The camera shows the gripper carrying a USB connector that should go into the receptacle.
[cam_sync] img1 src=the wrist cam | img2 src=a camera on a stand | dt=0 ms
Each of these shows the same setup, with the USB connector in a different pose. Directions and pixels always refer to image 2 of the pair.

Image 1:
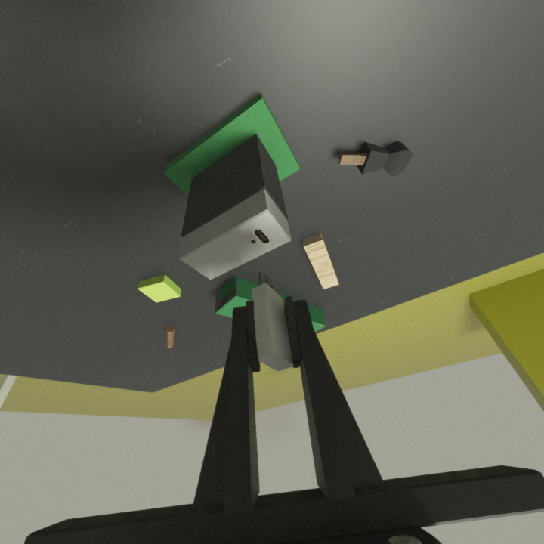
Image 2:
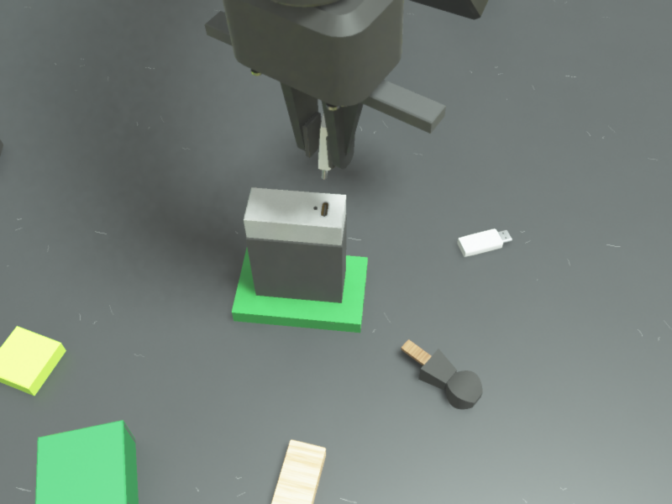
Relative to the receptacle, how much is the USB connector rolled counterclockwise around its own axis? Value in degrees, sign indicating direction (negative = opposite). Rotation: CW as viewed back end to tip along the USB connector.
0

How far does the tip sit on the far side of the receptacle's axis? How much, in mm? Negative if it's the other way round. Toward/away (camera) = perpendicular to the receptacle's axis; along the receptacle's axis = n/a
2

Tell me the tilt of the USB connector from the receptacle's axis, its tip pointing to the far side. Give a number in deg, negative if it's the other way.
-4

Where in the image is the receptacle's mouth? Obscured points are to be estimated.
(324, 209)

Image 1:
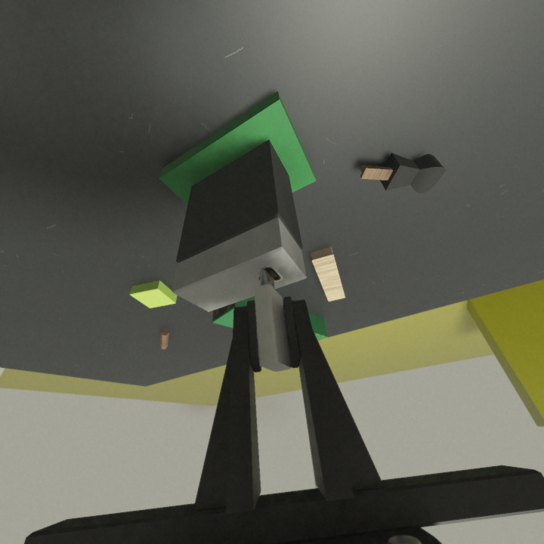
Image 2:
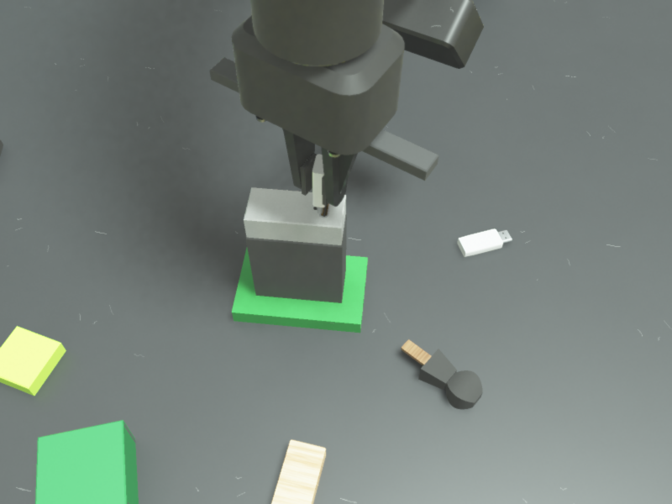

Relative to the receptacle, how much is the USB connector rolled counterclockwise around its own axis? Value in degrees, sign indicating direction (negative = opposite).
-3

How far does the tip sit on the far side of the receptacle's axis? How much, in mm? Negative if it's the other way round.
1

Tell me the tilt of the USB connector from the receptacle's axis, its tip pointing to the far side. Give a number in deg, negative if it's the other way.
2

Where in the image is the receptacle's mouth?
(324, 209)

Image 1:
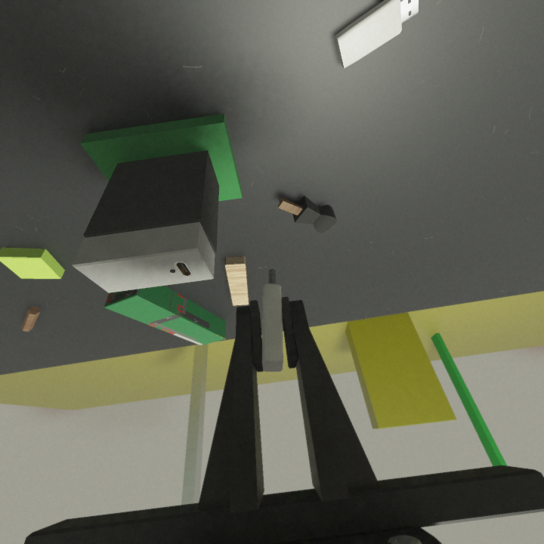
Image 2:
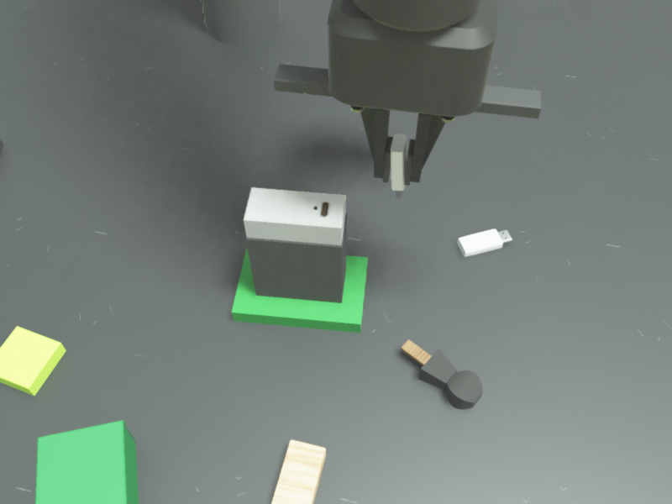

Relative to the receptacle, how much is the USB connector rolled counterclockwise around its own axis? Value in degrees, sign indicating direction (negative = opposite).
-5

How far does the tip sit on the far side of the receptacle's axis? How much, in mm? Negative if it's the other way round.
2

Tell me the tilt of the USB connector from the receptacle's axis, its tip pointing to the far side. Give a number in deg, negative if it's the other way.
-2

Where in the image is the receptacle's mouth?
(324, 209)

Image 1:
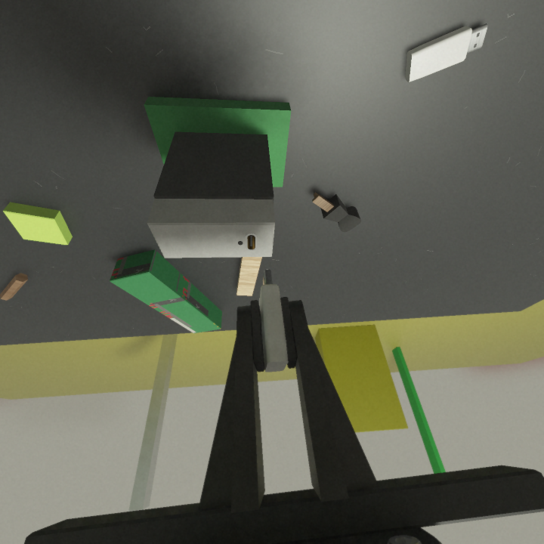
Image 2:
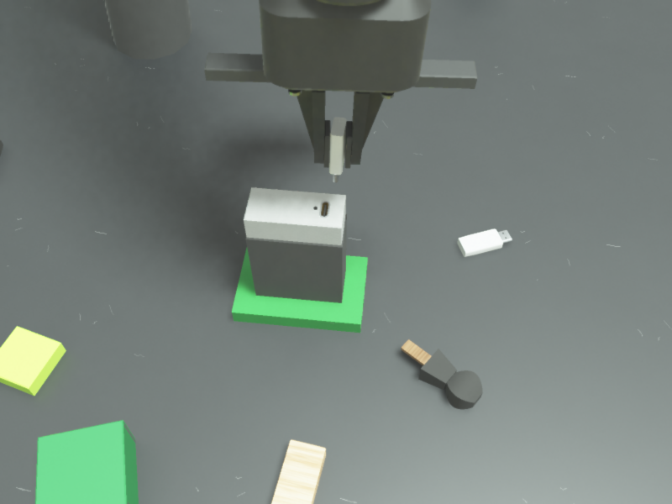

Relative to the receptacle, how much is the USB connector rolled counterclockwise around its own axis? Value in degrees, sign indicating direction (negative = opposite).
-2

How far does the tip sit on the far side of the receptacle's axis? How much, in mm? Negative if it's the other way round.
3

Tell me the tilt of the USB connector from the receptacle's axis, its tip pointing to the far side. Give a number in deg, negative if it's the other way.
0

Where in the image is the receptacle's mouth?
(324, 209)

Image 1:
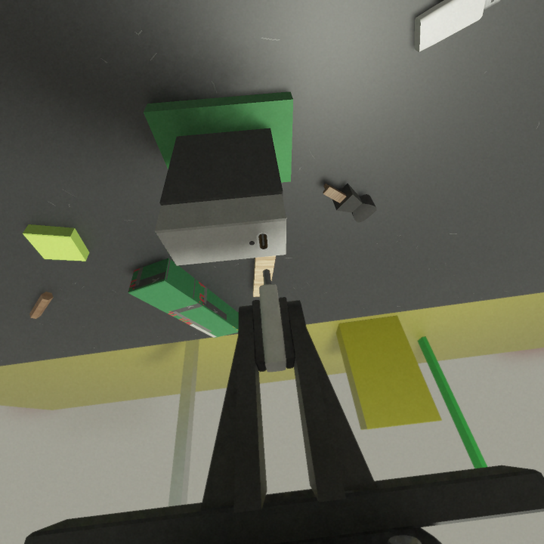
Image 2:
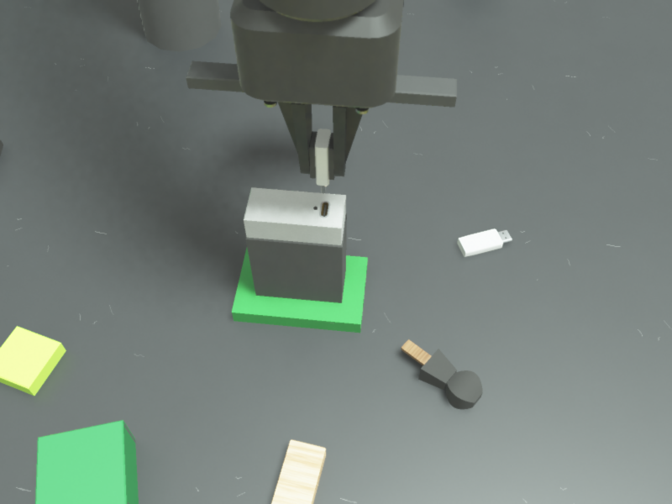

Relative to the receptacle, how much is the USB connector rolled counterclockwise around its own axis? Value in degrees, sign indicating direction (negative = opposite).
0

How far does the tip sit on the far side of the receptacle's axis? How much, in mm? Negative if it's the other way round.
0

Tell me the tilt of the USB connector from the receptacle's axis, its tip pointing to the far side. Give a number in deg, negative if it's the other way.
0

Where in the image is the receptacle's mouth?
(324, 209)

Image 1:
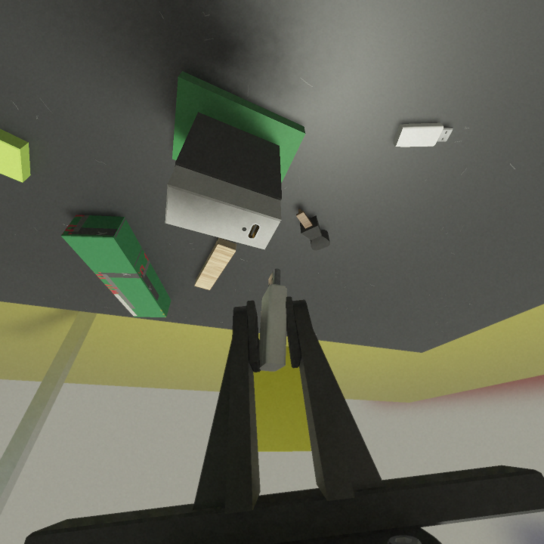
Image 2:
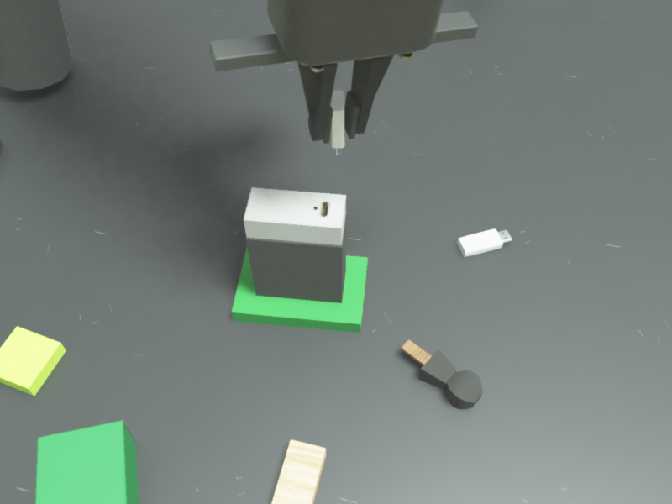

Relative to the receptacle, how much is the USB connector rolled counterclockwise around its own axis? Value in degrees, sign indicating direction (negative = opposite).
6

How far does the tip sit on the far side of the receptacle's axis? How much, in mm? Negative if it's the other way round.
10

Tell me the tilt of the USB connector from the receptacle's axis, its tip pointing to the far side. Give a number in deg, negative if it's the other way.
5

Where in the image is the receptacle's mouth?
(324, 209)
